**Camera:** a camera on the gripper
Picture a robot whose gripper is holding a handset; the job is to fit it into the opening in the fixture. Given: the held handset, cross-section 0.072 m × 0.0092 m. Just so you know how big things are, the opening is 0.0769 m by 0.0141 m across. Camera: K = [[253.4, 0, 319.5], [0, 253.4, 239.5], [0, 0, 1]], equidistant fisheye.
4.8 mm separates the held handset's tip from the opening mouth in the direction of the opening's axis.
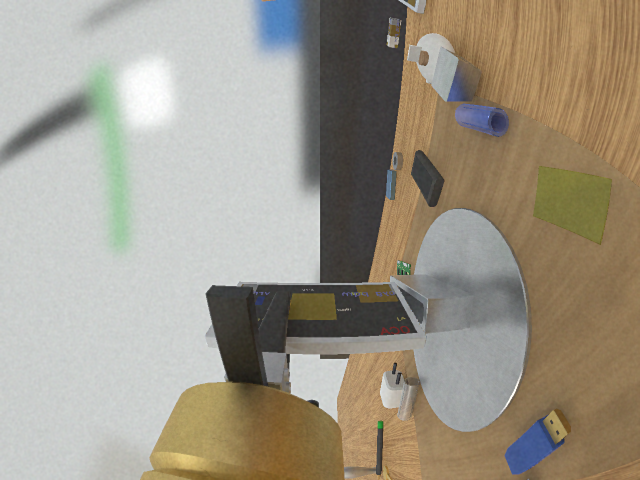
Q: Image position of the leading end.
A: (408, 310)

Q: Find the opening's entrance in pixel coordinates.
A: (404, 299)

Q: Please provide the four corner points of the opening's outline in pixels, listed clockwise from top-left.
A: (391, 281), (424, 304), (422, 325), (390, 296)

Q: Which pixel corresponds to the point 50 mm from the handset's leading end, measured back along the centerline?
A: (334, 312)

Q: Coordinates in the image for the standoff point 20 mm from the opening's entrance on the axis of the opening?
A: (379, 300)

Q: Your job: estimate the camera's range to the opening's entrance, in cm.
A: 19.9 cm

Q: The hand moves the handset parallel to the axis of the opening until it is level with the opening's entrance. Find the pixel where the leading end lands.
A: (414, 309)

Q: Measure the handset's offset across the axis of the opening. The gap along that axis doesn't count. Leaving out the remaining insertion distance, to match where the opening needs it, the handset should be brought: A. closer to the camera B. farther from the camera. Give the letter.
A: B

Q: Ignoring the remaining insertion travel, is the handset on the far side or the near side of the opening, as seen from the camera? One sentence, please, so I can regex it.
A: It is on the near side.

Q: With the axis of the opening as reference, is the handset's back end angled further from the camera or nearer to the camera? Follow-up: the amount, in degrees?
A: 0.0°

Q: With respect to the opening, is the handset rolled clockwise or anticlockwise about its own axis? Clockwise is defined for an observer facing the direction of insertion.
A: Clockwise

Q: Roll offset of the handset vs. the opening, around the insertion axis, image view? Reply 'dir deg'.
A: cw 14.7
